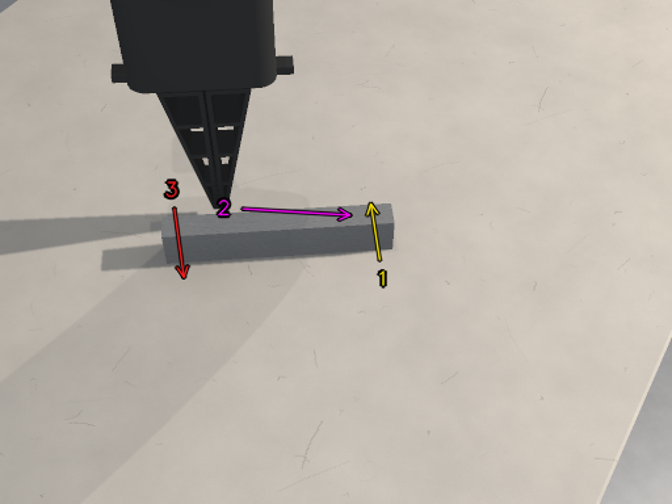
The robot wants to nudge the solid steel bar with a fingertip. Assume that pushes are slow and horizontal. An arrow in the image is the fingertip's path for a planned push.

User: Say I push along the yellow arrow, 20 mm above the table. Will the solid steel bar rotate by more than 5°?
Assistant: Yes.
